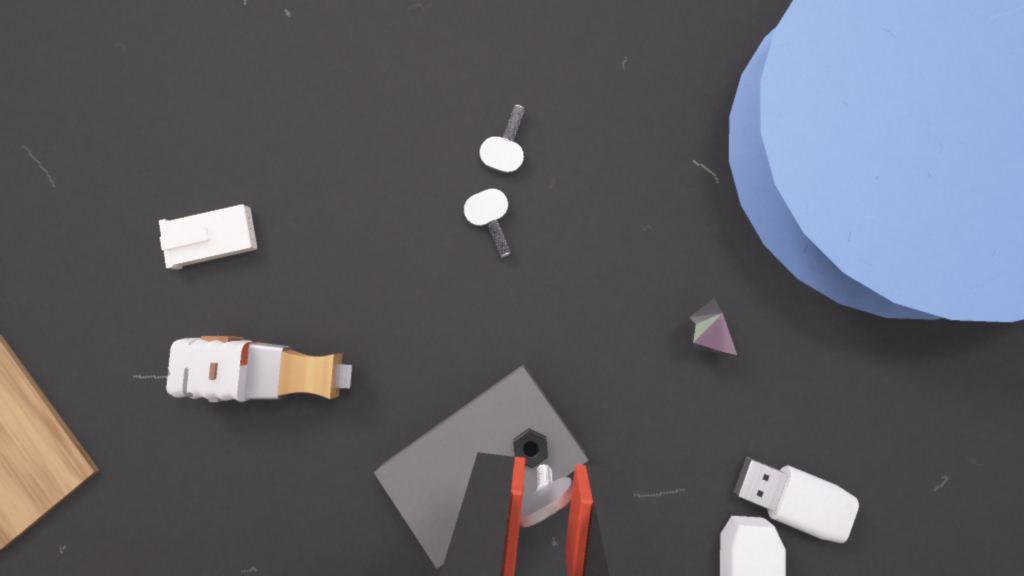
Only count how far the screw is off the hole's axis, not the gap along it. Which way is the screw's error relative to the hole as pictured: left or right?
Right

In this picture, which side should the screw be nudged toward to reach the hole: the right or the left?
It should be nudged toward the left.

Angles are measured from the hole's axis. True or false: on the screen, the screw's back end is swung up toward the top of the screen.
False
